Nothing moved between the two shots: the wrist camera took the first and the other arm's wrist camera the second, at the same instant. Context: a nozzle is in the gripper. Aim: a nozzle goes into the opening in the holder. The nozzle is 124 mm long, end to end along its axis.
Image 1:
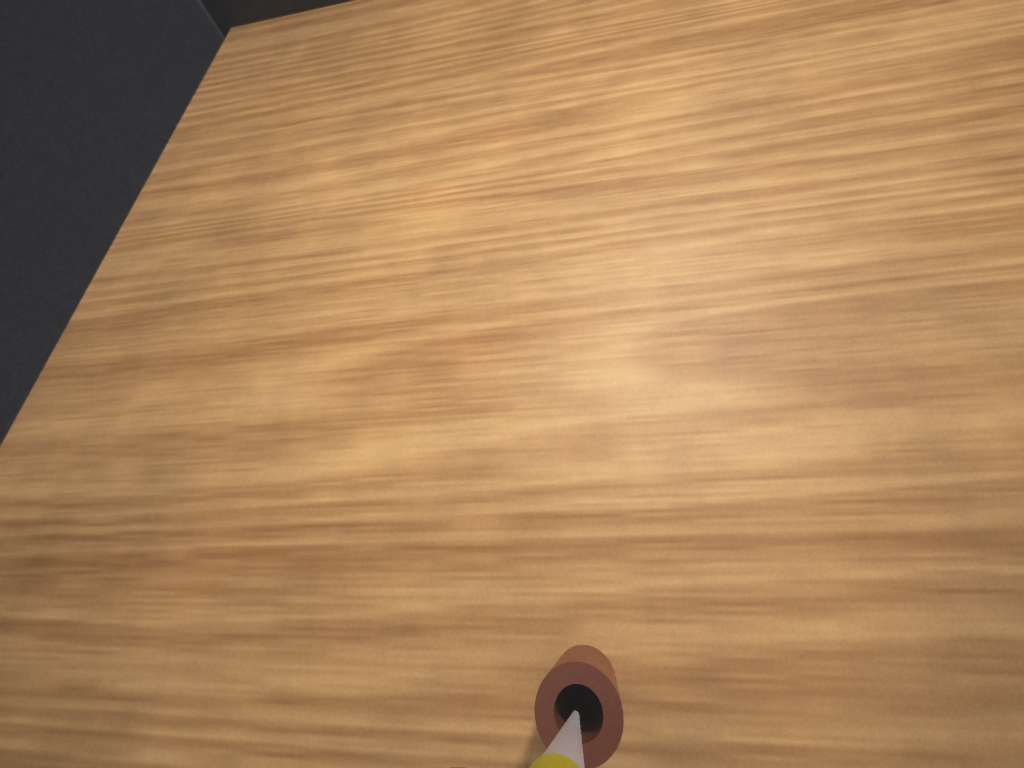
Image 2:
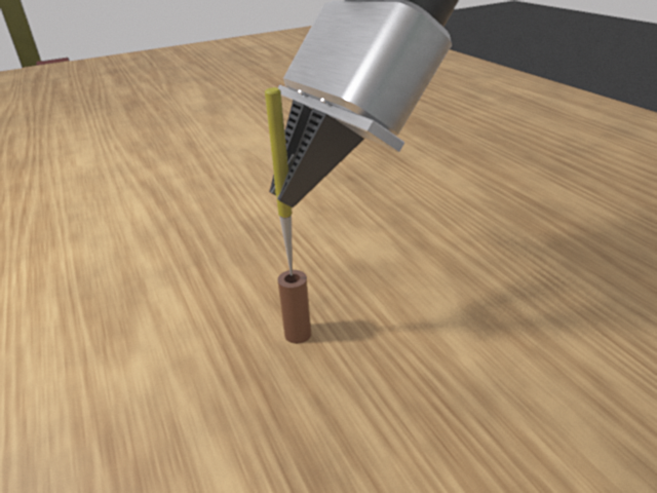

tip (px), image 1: (575, 714)
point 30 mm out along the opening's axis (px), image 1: (570, 752)
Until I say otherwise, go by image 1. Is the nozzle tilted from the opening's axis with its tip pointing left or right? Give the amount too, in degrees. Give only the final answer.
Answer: right, 0.2°
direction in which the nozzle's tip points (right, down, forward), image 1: [0.17, 0.44, 0.88]
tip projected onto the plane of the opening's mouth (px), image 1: (576, 711)
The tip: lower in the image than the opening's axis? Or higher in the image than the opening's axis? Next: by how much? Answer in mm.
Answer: 0 mm
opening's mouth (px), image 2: (292, 278)
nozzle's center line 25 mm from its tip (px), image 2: (288, 243)
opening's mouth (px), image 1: (578, 713)
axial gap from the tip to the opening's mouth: 3 mm
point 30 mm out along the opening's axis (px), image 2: (288, 240)
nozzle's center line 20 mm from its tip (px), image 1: (569, 739)
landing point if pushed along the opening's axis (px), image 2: (292, 278)
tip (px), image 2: (291, 274)
